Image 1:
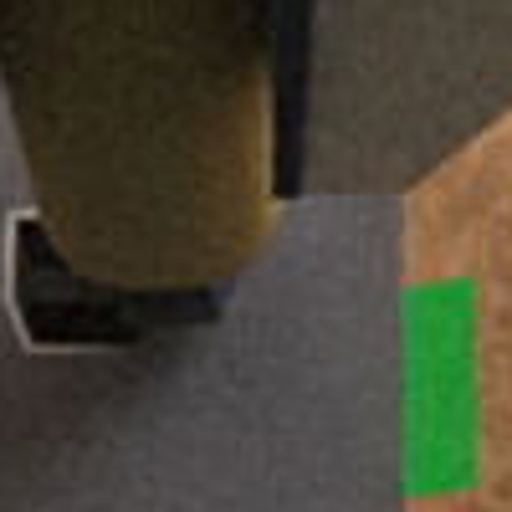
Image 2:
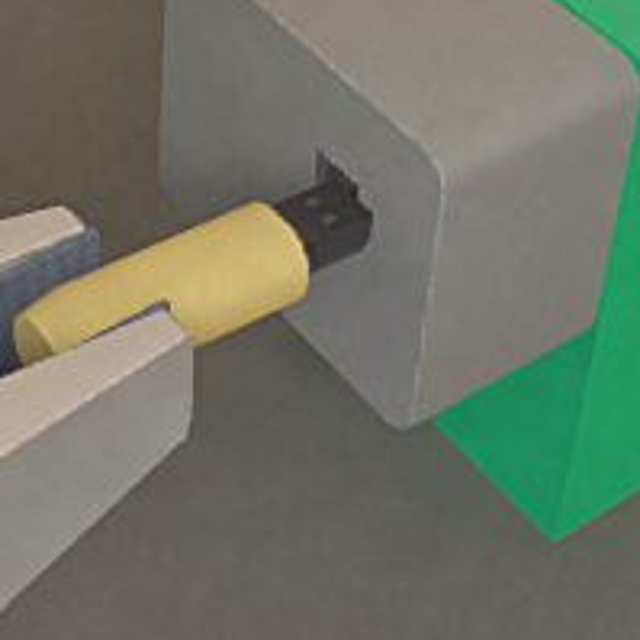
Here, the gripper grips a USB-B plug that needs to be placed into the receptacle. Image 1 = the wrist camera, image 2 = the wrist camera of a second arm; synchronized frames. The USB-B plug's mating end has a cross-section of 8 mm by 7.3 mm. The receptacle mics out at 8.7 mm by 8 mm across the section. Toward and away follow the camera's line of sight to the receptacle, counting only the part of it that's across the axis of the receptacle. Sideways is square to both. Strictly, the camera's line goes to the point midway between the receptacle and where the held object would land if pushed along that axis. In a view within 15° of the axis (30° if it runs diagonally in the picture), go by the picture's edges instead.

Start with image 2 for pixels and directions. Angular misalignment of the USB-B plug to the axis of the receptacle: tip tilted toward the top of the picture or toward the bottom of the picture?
down

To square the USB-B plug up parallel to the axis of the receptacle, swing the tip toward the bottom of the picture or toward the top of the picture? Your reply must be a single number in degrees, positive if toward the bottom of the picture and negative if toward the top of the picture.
-1.9

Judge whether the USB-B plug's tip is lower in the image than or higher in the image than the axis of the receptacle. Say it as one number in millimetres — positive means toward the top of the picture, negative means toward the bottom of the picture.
-4

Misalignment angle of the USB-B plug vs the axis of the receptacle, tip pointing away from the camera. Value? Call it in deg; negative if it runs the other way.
0.8

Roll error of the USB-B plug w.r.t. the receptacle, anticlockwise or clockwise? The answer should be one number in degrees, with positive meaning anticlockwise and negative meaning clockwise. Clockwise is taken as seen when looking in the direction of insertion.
1.0

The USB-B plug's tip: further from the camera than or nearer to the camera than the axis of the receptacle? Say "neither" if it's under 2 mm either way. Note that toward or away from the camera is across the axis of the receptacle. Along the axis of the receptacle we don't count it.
nearer

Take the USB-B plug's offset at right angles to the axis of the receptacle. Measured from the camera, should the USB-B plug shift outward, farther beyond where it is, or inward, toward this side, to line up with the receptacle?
Outward
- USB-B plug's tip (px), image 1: x=172, y=267
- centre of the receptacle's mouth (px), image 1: x=84, y=281
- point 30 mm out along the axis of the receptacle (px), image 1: x=41, y=99
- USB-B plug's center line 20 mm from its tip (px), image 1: x=151, y=139
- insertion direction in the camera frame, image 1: [0.05, 0.43, 0.90]
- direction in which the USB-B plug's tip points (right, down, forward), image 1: [0.06, 0.46, 0.88]
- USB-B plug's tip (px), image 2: x=352, y=216
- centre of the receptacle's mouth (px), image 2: x=335, y=190
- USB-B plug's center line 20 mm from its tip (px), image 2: x=227, y=272
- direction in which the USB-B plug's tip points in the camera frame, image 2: [0.84, -0.26, 0.47]
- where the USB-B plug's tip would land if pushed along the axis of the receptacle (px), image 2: x=361, y=211
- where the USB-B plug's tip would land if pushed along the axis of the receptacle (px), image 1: x=173, y=275

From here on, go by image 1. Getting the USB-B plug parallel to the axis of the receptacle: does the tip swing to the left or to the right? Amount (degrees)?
0.6 degrees left
